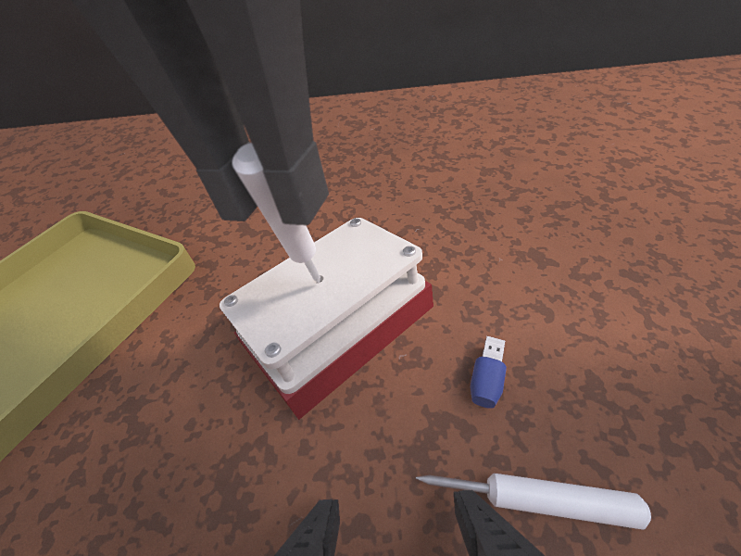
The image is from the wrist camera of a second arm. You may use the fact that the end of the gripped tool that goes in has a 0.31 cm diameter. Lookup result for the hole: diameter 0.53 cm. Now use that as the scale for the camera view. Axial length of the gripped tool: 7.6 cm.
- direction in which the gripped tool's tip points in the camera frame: [0.10, 0.43, 0.90]
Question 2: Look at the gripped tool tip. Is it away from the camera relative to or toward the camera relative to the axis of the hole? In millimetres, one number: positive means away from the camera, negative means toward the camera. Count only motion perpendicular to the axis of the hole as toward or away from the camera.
-4
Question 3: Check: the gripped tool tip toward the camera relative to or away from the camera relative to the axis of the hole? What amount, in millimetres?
toward, 4 mm
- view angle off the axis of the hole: 51 degrees
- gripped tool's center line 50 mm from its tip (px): (283, 215)
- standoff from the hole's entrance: 2 mm
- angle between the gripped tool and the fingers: 20 degrees
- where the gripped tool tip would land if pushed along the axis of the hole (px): (320, 285)
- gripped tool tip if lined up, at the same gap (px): (316, 276)
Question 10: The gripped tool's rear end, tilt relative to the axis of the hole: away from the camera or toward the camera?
toward
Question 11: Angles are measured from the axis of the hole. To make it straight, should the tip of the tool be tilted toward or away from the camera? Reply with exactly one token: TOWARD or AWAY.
TOWARD
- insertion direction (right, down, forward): [0.17, 0.73, 0.66]
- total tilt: 22 degrees
